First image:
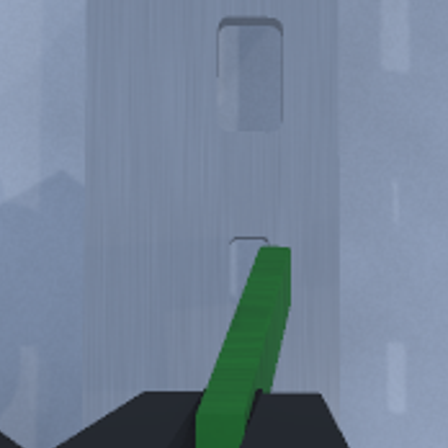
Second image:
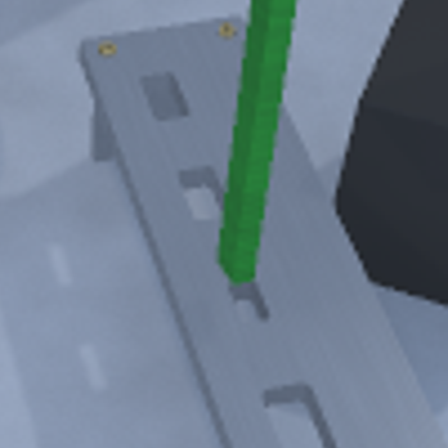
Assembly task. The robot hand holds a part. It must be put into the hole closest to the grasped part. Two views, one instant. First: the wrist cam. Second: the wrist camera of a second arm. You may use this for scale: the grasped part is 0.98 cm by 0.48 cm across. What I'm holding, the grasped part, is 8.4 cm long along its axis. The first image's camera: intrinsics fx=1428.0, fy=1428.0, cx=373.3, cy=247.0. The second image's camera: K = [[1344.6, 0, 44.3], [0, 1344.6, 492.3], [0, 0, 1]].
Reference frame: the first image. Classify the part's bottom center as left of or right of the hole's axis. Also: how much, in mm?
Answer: 3.7 mm right

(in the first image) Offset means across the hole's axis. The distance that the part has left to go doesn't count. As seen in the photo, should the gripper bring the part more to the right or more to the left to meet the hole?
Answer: It should bring it more to the left.

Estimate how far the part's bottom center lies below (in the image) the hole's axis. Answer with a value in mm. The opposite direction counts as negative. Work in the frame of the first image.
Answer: 1.5

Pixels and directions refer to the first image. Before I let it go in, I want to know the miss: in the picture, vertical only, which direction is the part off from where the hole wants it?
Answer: Down

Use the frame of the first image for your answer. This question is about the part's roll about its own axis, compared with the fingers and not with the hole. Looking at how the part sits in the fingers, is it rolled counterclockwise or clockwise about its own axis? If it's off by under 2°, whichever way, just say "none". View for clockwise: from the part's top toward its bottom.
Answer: none

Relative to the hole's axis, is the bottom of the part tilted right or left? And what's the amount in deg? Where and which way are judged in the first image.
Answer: 5° right

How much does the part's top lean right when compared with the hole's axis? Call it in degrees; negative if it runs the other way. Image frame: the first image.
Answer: -5

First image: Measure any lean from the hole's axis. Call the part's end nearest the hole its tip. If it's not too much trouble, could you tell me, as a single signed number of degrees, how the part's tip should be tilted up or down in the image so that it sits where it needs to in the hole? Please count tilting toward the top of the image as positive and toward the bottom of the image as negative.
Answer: -16°

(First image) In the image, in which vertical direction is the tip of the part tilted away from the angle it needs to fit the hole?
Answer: Up
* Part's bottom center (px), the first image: [274, 277]
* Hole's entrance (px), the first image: [249, 271]
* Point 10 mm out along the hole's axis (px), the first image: [250, 267]
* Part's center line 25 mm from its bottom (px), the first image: [263, 316]
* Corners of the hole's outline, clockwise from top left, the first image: [230, 236], [269, 236], [269, 305], [230, 305]
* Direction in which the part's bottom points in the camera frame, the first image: [0.00, -0.20, 0.98]
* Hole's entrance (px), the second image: [249, 301]
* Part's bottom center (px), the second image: [234, 270]
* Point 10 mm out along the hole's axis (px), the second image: [255, 268]
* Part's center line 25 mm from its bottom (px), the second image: [250, 157]
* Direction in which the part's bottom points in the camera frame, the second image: [-0.03, 0.76, 0.65]
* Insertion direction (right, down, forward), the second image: [0.00, 0.54, 0.84]
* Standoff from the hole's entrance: 8.9 mm
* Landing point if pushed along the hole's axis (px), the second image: [229, 299]
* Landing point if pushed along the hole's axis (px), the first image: [273, 280]
